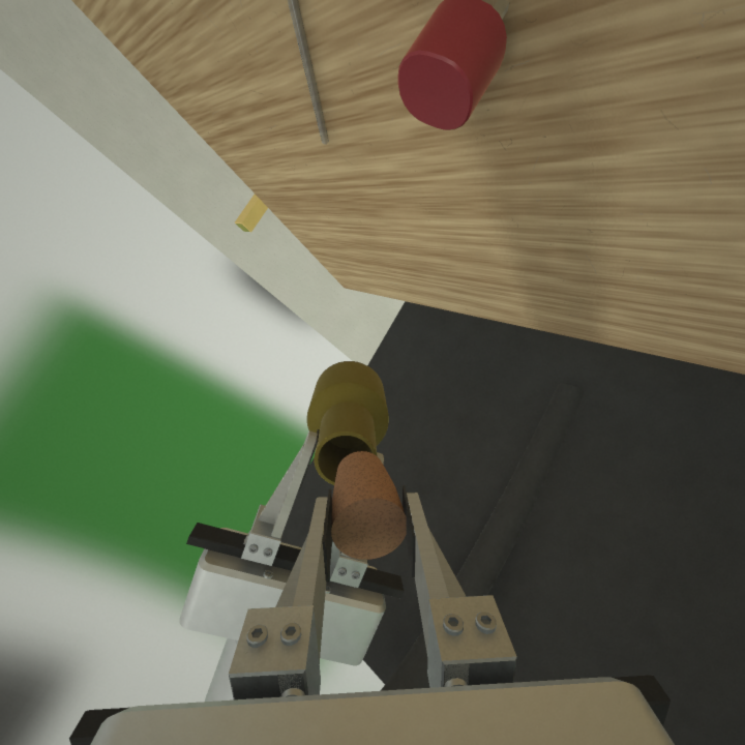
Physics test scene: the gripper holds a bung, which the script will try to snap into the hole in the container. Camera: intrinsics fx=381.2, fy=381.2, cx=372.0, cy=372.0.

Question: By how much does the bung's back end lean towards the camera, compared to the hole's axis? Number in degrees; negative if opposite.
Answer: -3
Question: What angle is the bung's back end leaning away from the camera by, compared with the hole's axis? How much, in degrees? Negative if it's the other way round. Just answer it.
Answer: +3
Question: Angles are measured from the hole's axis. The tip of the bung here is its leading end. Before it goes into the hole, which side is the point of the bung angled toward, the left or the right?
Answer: It's angled toward the left.
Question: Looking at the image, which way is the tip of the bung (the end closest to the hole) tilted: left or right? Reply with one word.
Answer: left
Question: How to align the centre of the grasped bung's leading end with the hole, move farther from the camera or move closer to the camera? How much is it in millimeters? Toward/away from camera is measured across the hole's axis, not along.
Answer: farther, 2.0 mm
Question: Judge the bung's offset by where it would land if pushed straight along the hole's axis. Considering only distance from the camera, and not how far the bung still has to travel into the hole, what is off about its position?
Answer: It is too close to the camera
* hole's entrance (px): (345, 460)
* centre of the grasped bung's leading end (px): (360, 471)
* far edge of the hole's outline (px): (345, 484)
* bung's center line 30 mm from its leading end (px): (367, 514)
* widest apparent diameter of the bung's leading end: 46 px
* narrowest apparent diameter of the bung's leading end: 39 px
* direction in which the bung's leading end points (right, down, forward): [-0.13, -0.35, 0.93]
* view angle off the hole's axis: 31°
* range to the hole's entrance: 20.2 cm
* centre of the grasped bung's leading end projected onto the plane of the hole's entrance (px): (360, 457)
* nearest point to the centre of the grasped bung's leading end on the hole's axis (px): (344, 475)
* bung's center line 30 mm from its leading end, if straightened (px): (361, 512)
